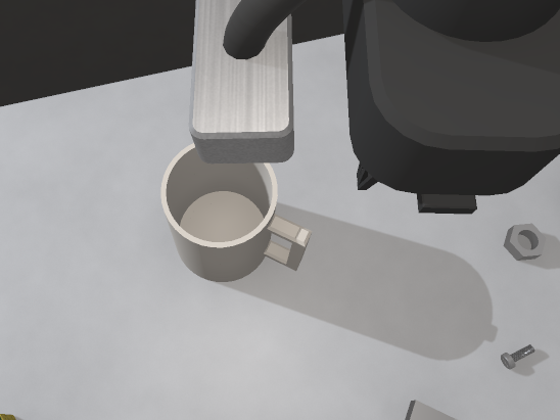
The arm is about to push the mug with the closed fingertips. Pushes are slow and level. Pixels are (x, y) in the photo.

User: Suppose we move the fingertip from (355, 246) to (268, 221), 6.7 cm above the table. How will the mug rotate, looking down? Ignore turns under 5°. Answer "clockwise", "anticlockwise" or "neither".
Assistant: neither
